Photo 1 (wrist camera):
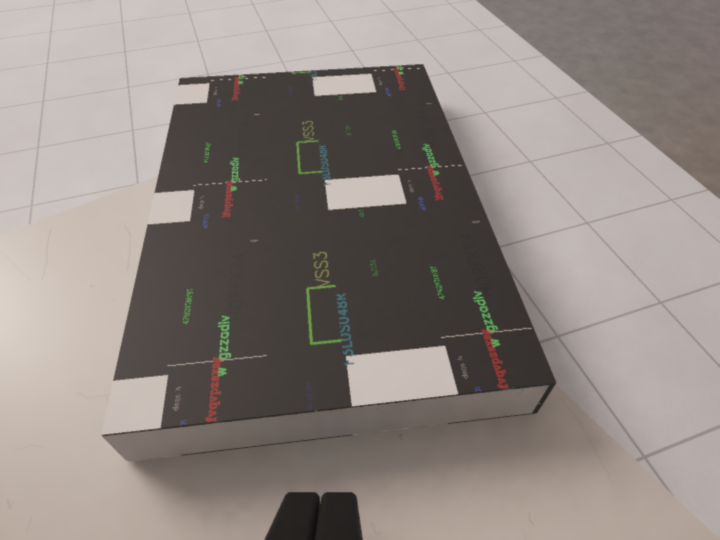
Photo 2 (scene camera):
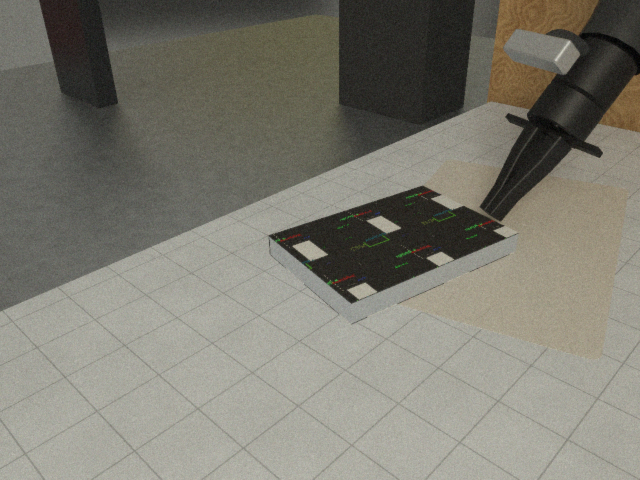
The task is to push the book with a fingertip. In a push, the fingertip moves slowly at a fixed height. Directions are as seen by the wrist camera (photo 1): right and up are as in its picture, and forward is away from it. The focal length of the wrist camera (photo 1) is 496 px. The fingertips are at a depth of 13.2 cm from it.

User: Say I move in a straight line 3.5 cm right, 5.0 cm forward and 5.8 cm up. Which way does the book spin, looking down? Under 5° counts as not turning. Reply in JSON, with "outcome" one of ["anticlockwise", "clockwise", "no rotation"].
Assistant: {"outcome": "anticlockwise"}

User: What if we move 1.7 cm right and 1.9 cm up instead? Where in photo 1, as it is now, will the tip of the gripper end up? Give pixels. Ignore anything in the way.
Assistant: [385, 460]

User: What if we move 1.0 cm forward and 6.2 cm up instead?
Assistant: [323, 293]

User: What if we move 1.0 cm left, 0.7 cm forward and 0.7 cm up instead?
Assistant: [286, 490]

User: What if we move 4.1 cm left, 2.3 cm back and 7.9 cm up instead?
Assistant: [126, 225]

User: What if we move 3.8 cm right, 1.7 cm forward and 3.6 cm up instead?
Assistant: [452, 380]

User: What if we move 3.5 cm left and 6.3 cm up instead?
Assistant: [190, 292]
